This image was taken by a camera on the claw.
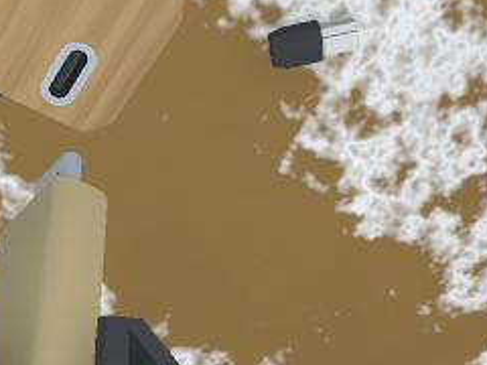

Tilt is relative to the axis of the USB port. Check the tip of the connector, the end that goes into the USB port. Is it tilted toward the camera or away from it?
Toward the camera
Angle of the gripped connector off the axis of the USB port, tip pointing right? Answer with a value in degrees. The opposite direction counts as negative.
-1
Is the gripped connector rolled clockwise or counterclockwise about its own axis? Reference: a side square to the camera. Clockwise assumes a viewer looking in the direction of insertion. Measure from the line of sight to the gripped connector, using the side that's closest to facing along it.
Clockwise
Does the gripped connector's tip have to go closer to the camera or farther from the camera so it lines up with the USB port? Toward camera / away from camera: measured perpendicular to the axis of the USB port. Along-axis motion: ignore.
Farther
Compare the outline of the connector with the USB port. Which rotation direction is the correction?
Counterclockwise
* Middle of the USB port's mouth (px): (68, 74)
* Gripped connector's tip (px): (58, 172)
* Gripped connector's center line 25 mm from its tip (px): (38, 343)
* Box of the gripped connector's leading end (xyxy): [35, 150, 82, 193]
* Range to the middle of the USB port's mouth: 13.3 cm
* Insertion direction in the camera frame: [0.03, -0.73, 0.68]
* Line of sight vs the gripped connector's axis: 45°
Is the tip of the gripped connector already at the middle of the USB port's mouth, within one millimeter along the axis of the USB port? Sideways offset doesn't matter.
No
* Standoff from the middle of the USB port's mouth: 23 mm
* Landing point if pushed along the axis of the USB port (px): (73, 65)
